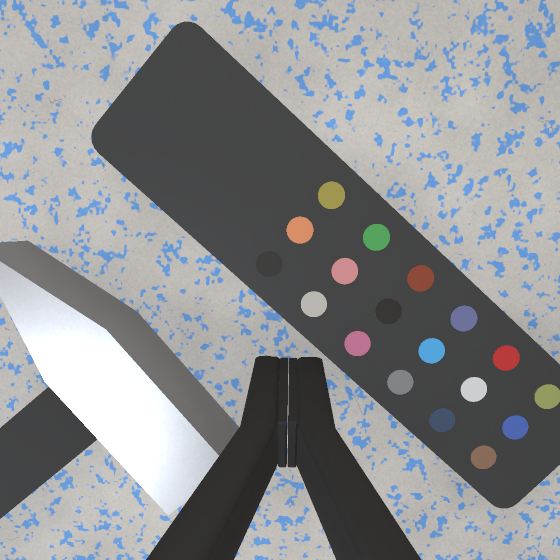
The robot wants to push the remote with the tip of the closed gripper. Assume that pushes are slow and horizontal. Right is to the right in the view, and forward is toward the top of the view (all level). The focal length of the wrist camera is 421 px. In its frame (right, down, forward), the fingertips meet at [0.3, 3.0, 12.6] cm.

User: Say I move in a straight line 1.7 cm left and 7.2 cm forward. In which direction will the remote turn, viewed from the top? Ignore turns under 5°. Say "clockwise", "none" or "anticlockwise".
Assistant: clockwise

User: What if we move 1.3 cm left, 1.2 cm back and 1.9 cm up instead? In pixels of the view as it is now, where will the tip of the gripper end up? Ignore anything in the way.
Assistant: [237, 450]
